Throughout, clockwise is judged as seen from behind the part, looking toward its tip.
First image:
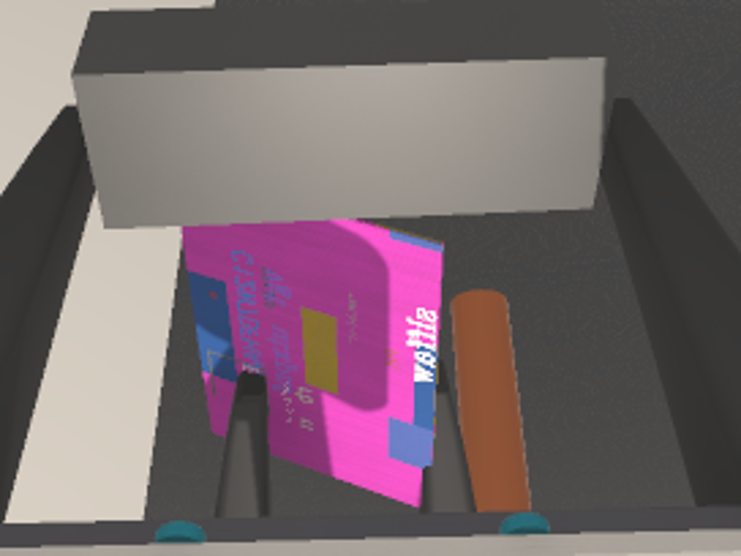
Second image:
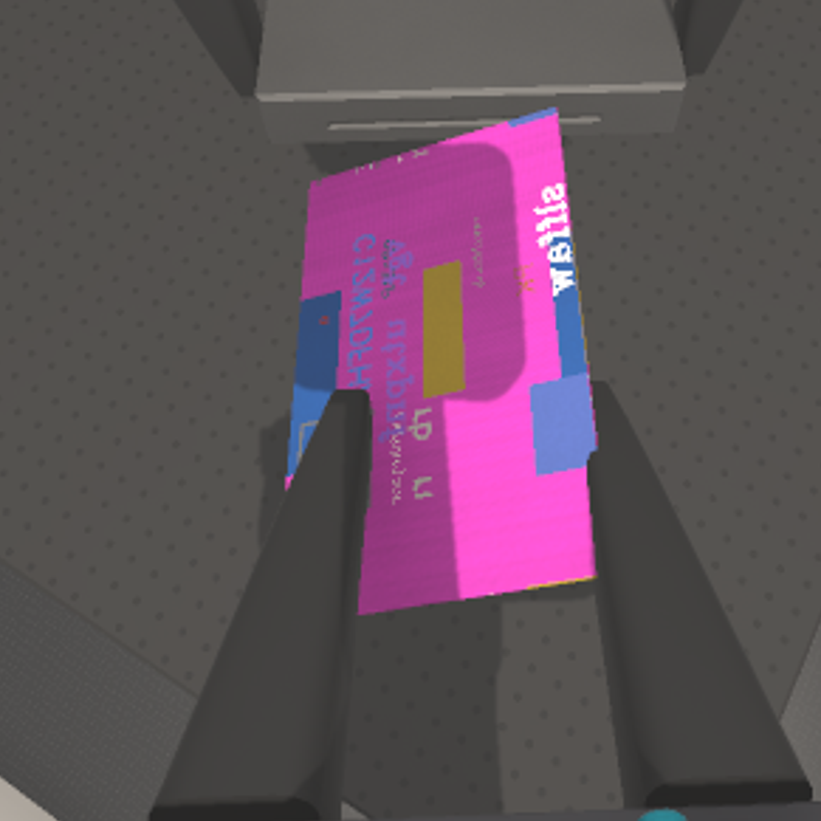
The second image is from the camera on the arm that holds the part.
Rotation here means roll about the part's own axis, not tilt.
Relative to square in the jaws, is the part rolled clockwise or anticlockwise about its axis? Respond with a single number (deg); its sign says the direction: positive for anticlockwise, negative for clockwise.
+22.9
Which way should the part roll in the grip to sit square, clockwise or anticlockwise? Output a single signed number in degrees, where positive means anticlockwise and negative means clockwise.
-22.9
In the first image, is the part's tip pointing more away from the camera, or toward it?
toward
